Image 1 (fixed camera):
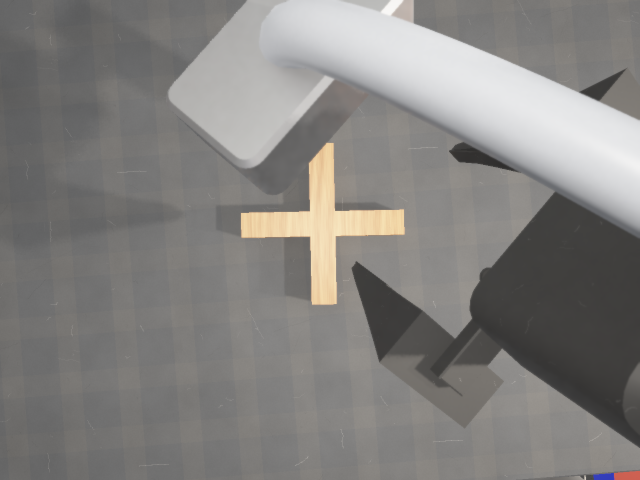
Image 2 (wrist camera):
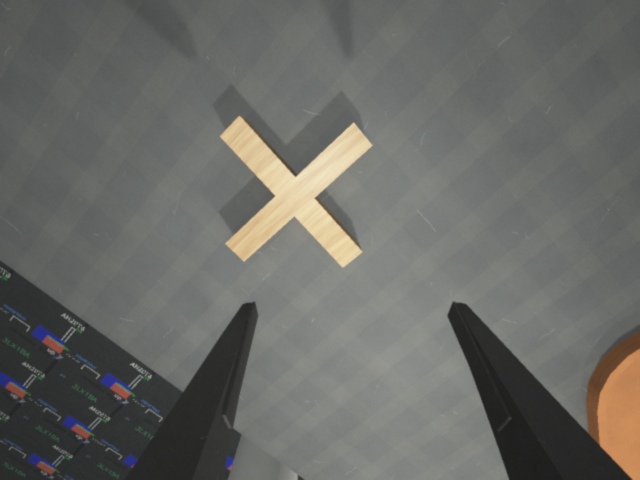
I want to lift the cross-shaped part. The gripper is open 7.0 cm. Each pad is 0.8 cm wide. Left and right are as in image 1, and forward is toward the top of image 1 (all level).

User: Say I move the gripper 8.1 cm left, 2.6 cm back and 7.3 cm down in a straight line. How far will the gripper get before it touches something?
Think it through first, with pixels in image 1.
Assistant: Path of the gripper's tip: (407, 211) to (261, 259)
Height above the table: 9.8 cm to 2.5 cm
Nothing is in the way.
Answer: All the way
